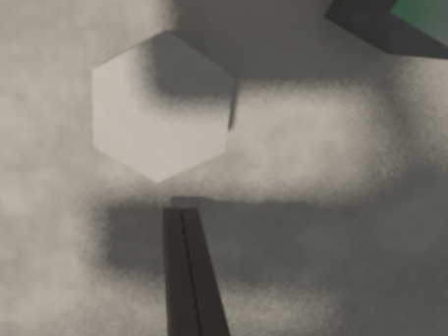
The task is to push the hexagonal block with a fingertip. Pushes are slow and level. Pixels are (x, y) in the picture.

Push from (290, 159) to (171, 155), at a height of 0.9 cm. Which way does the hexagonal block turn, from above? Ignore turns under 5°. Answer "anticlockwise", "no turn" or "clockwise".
clockwise
